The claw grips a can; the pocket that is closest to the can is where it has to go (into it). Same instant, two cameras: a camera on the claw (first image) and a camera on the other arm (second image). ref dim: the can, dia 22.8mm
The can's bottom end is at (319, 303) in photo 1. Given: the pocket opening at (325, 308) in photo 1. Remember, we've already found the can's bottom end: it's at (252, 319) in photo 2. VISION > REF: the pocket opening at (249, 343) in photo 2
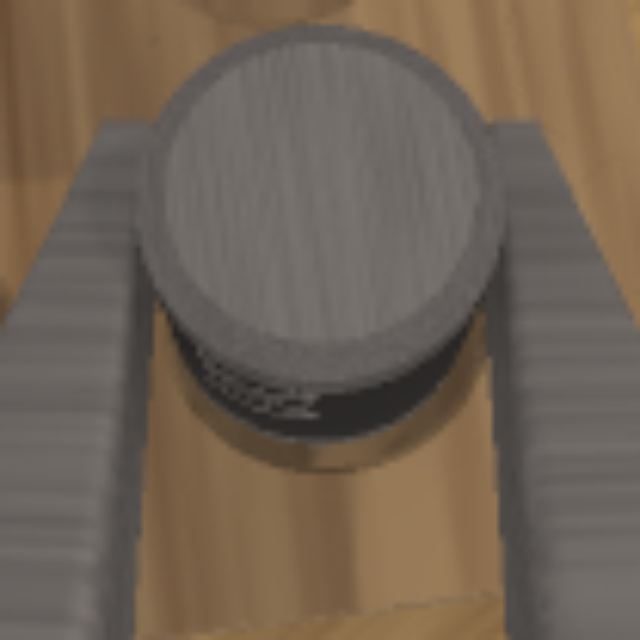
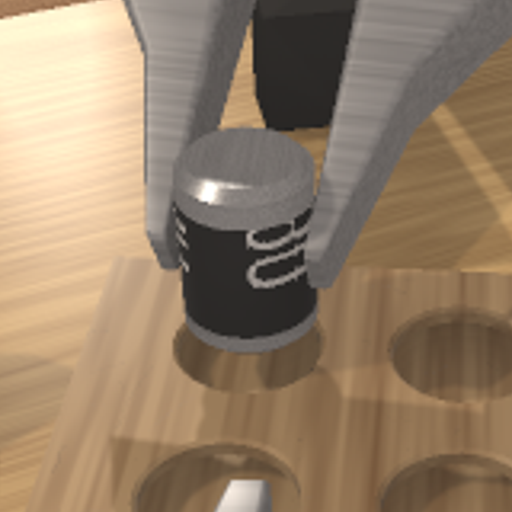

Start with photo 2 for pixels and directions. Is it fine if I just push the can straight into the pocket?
Yes. It's lined up and straight, so guide it straight in.
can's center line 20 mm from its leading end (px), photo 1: (320, 241)
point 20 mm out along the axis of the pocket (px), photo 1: (326, 250)
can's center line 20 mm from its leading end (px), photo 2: (247, 224)
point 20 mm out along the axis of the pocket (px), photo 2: (244, 249)
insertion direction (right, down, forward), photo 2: [-0.03, 0.80, 0.60]
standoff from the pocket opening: 4.9 mm
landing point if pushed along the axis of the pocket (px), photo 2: (253, 341)
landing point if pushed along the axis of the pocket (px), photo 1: (319, 315)
